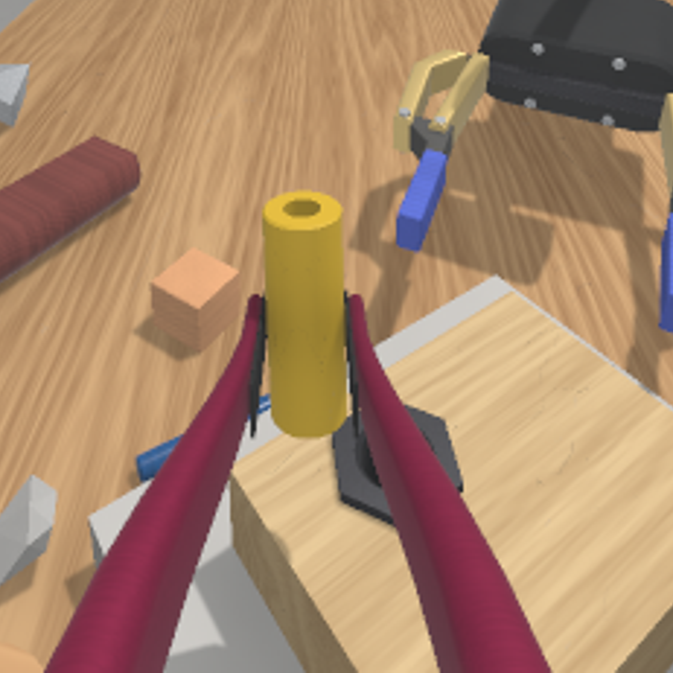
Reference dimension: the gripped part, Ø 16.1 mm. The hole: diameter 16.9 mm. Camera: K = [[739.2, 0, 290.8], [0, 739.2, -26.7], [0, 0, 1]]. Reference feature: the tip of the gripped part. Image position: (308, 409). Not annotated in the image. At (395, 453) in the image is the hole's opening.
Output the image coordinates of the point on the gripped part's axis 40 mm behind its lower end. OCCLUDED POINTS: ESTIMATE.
(302, 232)
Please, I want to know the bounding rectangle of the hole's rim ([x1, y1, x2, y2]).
[360, 422, 430, 488]
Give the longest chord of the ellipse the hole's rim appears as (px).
73 px
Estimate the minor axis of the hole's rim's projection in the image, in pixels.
62 px
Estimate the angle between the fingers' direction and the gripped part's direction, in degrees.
80°
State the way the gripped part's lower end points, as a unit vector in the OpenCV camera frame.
[0.04, 0.99, 0.16]
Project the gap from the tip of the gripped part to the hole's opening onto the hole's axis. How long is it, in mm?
31.3 mm
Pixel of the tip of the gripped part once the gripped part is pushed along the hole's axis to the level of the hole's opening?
(308, 514)
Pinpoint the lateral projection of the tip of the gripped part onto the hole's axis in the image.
(400, 353)
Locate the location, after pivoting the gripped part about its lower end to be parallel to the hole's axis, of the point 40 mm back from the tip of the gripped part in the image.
(309, 253)
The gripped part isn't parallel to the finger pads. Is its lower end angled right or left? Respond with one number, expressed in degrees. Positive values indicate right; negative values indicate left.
1
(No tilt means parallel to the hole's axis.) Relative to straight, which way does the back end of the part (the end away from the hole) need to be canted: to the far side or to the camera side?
Camera side
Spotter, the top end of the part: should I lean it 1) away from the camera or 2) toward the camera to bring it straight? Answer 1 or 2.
2
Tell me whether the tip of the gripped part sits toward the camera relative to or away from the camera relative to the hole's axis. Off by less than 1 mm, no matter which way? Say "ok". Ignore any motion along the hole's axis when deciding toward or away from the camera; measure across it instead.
Toward
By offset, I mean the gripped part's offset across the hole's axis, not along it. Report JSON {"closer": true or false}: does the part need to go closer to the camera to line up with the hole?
{"closer": false}
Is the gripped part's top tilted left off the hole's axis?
Yes
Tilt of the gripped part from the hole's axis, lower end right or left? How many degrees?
Right, 3°
